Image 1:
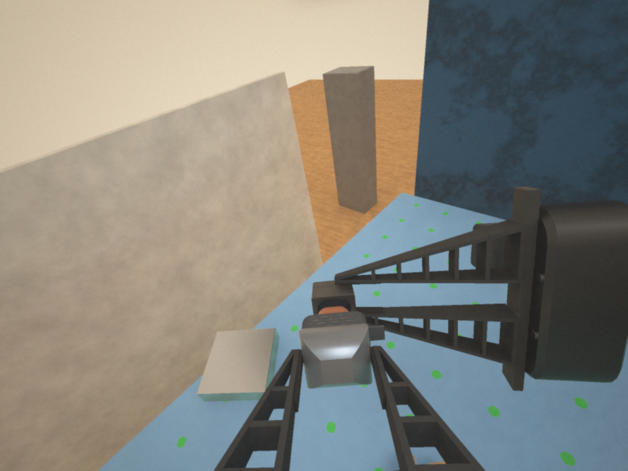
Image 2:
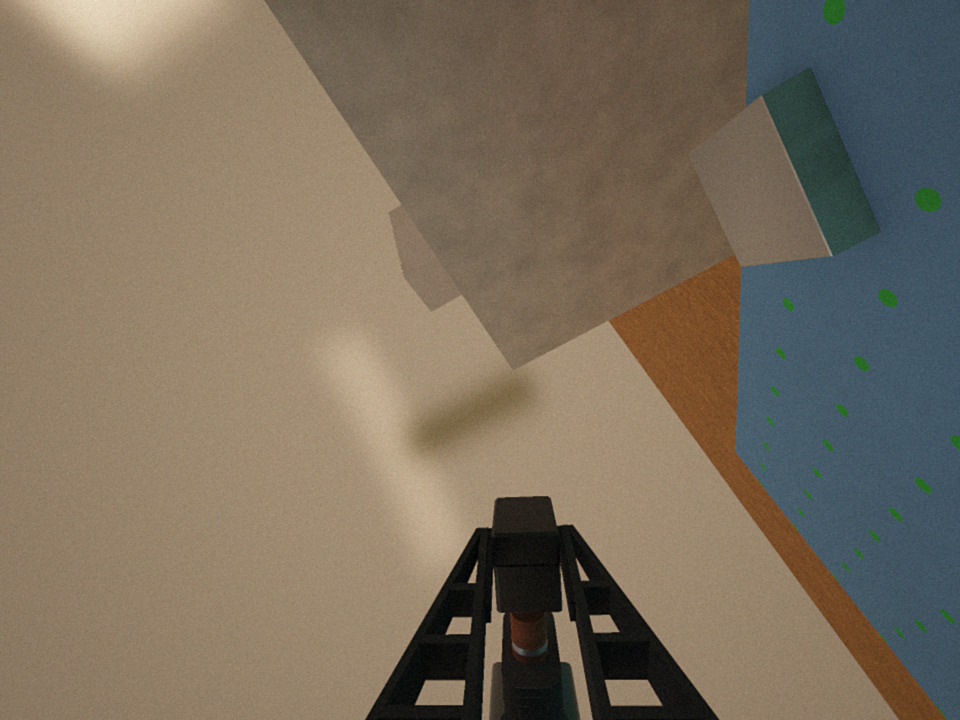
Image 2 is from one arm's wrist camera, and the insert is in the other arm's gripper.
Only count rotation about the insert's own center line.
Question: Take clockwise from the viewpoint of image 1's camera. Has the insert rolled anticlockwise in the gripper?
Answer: yes
